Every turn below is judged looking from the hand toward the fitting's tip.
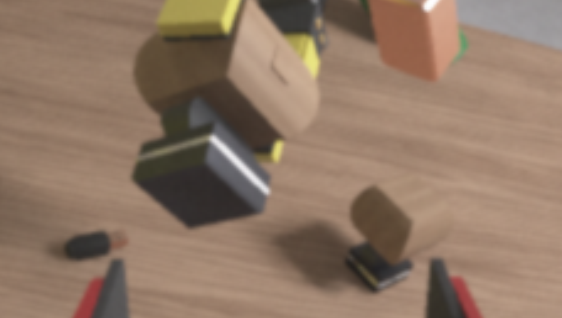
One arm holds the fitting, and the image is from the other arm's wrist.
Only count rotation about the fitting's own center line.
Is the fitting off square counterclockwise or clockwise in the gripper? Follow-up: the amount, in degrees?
19° clockwise
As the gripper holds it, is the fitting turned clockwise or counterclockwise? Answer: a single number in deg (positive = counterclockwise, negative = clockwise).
-19
